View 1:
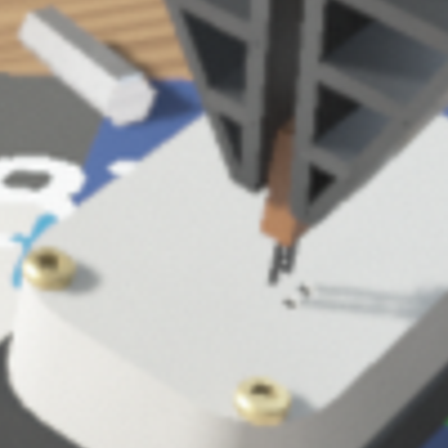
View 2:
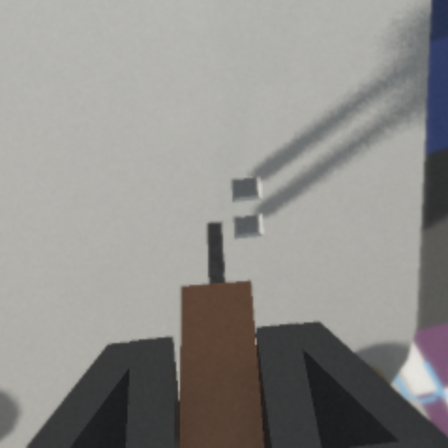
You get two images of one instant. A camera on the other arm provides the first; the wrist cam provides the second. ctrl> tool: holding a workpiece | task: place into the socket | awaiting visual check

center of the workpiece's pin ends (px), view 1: (280, 277)
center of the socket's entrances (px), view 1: (299, 296)
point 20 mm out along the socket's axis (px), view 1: (328, 168)
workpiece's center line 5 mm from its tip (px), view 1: (286, 245)
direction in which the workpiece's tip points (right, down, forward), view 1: [-0.13, 0.91, 0.40]
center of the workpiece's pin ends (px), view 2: (216, 247)
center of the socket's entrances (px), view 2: (247, 208)
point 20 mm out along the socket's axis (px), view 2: (276, 442)
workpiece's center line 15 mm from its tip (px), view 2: (222, 419)
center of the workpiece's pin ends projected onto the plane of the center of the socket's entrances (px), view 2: (214, 225)
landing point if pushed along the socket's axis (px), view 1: (277, 291)
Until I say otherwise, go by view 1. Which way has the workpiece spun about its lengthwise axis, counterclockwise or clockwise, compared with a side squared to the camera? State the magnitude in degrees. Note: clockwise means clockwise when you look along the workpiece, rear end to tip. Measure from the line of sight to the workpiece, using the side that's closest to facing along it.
Unclear from this view: somewhere between 38° clockwise and 7° counterclockwise. I'd look again from closer, or from another side.
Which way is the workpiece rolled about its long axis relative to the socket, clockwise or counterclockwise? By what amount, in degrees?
0°
